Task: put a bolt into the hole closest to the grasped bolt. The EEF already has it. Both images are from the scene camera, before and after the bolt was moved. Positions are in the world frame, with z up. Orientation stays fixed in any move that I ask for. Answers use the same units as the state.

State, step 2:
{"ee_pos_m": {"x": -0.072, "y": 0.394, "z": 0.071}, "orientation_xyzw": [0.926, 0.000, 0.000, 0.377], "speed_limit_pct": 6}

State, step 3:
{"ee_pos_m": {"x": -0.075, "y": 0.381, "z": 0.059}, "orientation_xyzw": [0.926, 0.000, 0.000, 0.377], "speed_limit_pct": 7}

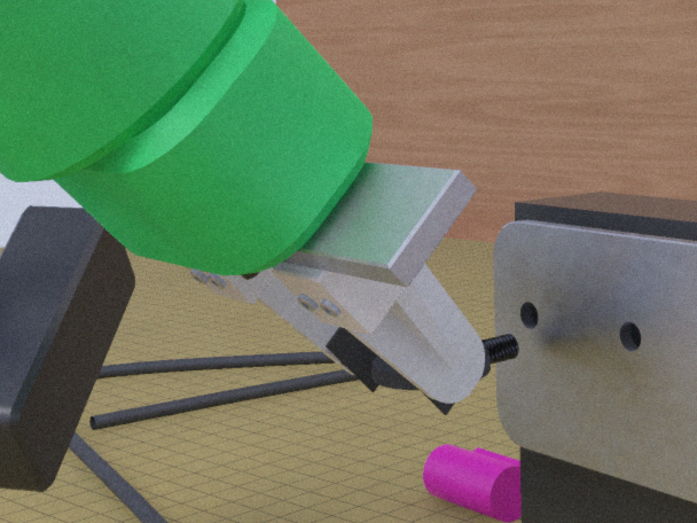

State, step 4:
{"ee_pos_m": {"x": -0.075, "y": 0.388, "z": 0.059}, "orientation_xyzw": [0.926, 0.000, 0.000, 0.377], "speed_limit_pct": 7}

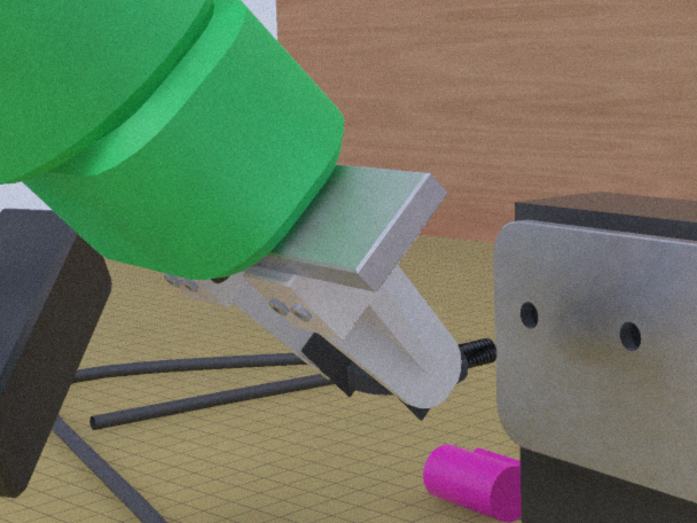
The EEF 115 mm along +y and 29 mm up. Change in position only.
{"x": 0.000, "y": 0.115, "z": 0.029}
